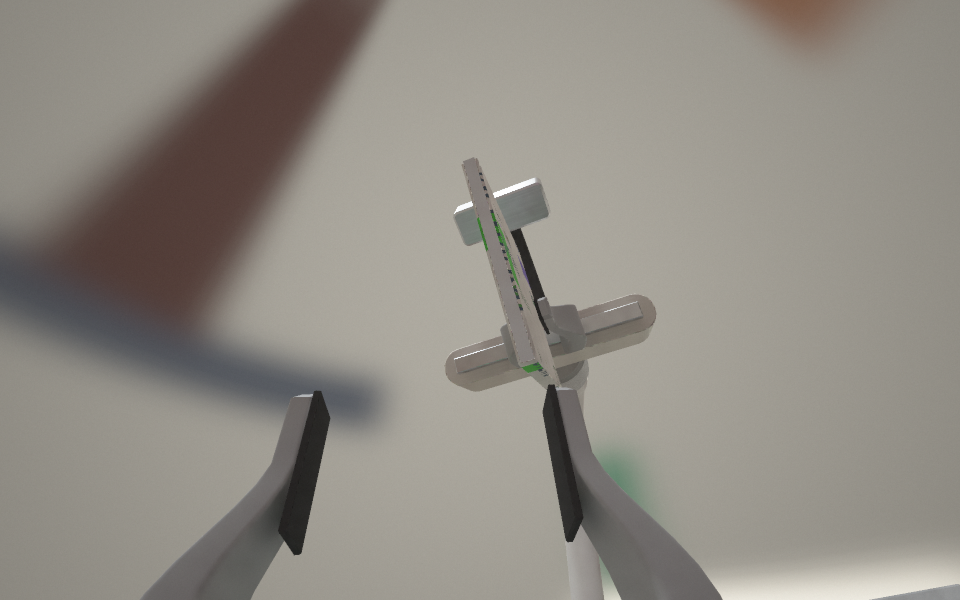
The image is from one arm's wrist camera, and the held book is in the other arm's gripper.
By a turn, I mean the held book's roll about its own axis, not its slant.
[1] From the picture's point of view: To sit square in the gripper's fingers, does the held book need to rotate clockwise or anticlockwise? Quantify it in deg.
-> 0 degrees
